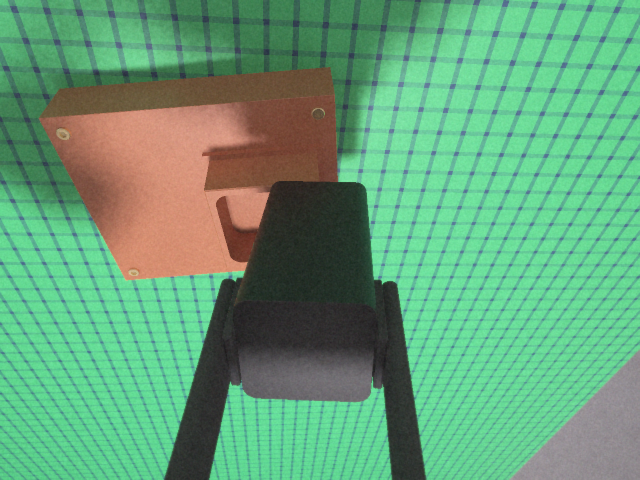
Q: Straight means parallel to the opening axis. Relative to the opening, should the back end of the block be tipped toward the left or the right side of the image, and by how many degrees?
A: Toward the right side, 6 degrees
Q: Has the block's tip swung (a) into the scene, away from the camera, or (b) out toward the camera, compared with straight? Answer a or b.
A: a
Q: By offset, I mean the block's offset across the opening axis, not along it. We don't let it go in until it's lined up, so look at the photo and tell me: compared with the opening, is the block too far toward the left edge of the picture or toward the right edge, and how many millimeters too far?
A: Toward the right edge, 16.1 mm
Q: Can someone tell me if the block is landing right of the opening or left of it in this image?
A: It's landing right of it.
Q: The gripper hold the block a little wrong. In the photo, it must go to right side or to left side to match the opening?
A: Left side
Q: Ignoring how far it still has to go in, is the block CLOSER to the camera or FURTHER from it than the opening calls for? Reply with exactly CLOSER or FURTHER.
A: CLOSER
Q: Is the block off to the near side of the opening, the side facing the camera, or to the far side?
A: near
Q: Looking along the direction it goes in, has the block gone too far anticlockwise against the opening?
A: No
